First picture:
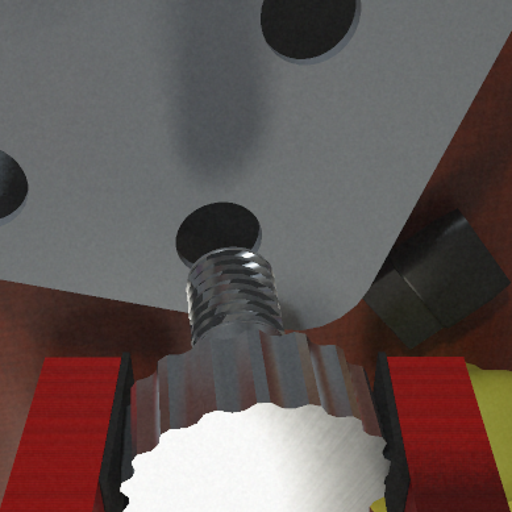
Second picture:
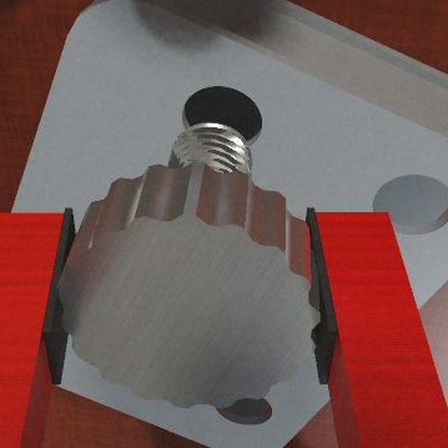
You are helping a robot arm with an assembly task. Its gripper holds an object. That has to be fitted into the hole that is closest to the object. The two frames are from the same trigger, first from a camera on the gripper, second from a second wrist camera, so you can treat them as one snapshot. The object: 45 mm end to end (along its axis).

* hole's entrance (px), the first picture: (219, 240)
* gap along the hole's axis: 12 mm
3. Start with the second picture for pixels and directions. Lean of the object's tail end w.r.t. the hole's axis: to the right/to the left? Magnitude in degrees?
right, 4°
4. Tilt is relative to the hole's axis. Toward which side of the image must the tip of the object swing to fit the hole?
Right
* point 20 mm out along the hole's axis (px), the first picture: (238, 303)
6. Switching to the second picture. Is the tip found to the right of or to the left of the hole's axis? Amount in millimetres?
0 mm
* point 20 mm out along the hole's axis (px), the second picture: (204, 182)
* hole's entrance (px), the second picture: (221, 120)
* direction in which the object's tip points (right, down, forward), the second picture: [0.11, -0.55, 0.83]
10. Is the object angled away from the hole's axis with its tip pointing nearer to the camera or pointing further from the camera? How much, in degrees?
further, 6°
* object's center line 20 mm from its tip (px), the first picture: (241, 360)
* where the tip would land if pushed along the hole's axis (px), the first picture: (218, 241)
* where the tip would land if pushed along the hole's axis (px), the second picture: (222, 120)
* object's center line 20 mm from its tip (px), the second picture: (202, 218)
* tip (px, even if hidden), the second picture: (211, 155)
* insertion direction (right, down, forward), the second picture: [0.20, -0.62, 0.76]
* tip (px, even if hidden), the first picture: (229, 278)
